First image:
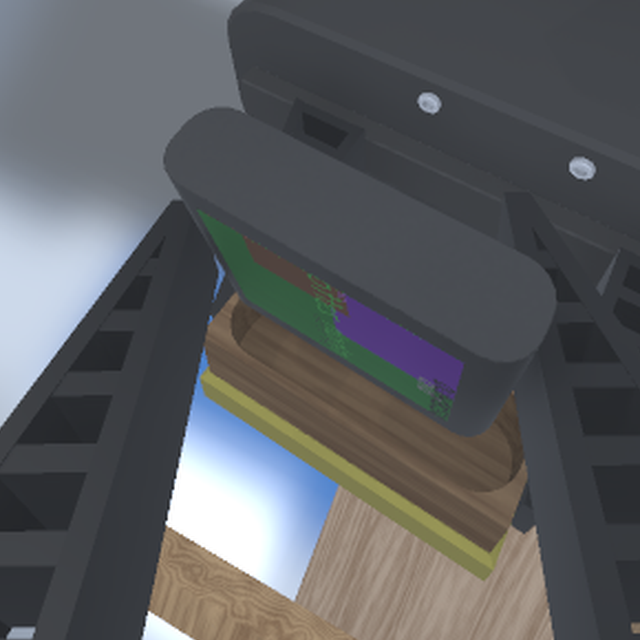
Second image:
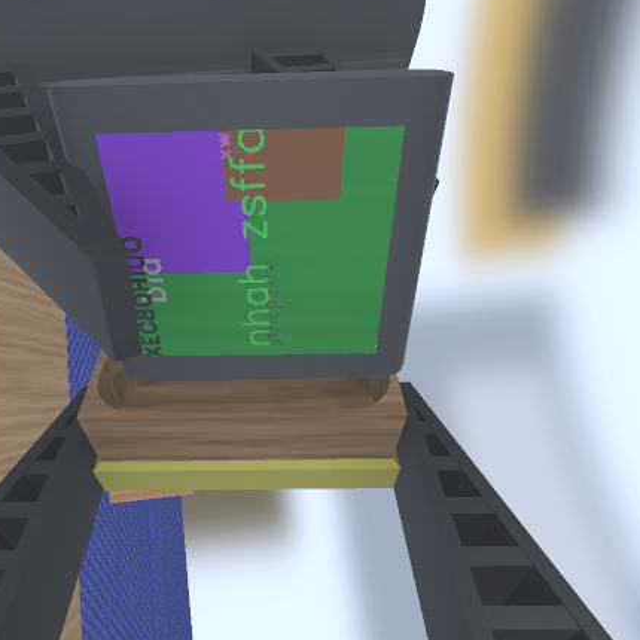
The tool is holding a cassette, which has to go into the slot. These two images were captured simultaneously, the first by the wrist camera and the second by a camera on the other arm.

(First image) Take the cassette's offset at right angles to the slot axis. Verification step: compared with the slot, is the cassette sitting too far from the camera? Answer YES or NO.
YES
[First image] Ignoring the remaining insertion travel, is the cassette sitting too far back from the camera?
Yes.
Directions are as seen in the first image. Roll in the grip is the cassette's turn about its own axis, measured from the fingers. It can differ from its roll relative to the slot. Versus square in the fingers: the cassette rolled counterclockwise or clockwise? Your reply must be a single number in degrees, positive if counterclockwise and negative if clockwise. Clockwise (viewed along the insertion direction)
-31
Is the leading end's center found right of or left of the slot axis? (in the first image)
Left
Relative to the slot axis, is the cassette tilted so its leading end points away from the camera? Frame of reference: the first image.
Yes
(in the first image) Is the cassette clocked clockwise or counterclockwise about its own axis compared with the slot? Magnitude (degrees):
1° clockwise
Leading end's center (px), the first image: [363, 332]
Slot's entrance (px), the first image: [373, 369]
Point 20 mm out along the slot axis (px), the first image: [381, 309]
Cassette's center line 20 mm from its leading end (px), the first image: [356, 289]
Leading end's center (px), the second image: [261, 357]
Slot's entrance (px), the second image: [243, 370]
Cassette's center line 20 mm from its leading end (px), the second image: [256, 250]
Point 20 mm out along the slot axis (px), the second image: [236, 288]
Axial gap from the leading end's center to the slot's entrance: 6 mm
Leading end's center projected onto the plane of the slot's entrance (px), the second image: [262, 378]
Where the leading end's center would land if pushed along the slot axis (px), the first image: [361, 348]
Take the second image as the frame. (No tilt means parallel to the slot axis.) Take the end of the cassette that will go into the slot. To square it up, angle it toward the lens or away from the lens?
Away from the lens
